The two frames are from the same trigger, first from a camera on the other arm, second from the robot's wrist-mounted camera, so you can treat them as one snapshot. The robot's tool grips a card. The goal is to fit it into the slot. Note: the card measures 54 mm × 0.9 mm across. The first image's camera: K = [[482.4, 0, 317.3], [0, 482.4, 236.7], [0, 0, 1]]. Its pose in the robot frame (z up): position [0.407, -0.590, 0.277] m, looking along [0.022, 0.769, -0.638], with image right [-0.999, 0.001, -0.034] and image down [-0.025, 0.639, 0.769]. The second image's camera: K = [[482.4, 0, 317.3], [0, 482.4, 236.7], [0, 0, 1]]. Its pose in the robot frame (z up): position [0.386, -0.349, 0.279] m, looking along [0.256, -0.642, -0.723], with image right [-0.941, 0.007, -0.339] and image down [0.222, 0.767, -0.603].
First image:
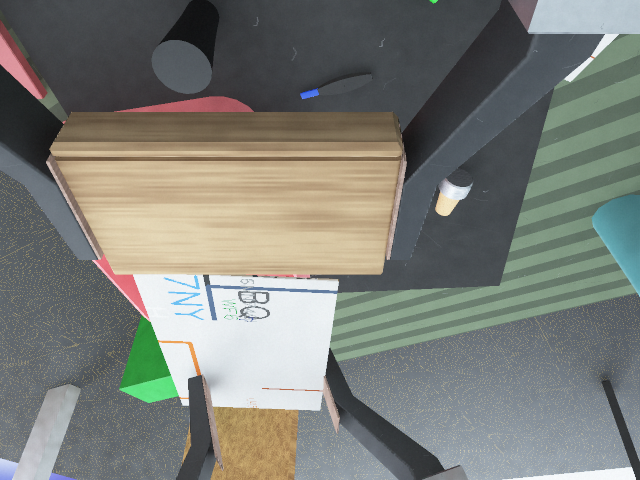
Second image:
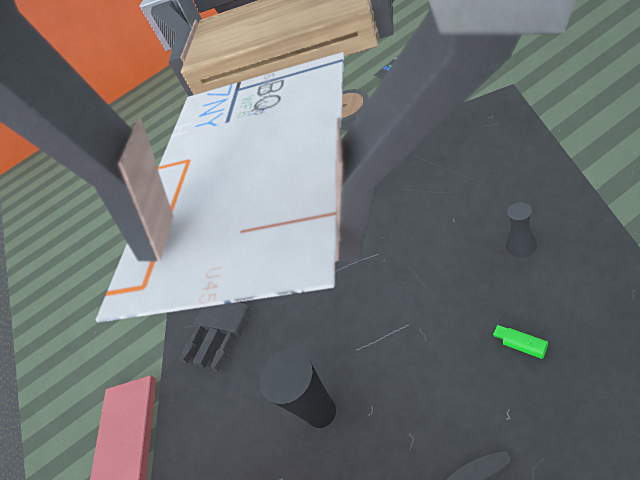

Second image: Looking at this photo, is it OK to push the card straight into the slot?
Not yet. Swing the card's rear end 3 degrees right, pivoting on its tip. Shift the card 0.39 cm right and 0.24 cm closer to the camera. Then slide it straight in.
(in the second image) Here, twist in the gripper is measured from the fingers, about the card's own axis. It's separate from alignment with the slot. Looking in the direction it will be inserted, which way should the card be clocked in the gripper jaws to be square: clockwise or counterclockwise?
Clockwise
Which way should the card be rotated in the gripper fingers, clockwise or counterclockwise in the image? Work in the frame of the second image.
Clockwise
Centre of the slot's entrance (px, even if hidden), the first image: [250, 256]
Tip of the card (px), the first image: [236, 275]
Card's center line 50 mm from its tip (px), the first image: [246, 364]
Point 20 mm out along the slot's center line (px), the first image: [257, 301]
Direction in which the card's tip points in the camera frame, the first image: [0.05, -0.66, -0.75]
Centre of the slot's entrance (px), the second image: [276, 59]
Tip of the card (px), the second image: [262, 76]
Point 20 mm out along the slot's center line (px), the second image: [272, 92]
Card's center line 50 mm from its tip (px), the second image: [235, 183]
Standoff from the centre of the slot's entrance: 0.80 cm
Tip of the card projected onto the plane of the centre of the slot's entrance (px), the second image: [264, 63]
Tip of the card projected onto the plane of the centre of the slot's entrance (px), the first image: [232, 255]
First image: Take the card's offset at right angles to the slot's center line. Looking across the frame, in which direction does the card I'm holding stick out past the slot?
To the left.
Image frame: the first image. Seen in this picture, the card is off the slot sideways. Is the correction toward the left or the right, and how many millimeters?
Toward the right, 4.4 mm
